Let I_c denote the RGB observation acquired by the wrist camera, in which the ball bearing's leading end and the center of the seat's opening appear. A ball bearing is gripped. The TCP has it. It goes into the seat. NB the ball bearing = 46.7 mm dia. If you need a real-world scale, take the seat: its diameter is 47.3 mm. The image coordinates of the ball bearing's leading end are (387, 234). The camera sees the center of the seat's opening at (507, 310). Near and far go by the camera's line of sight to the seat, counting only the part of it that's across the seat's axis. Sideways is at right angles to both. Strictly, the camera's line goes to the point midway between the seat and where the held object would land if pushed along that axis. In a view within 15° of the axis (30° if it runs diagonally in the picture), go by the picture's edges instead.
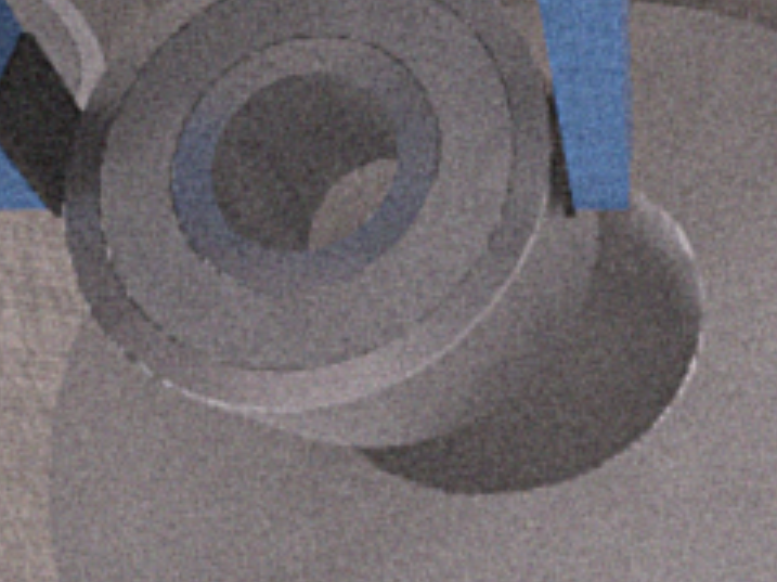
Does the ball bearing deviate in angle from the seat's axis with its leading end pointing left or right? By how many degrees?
Right, 11°
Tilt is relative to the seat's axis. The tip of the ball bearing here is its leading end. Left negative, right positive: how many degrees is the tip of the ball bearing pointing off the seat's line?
11°
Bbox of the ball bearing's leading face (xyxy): [182, 42, 596, 445]
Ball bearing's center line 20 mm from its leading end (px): (314, 168)
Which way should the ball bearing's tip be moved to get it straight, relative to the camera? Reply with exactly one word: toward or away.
toward
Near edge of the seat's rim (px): (564, 477)
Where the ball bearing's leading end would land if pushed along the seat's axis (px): (418, 315)
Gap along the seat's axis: 17 mm
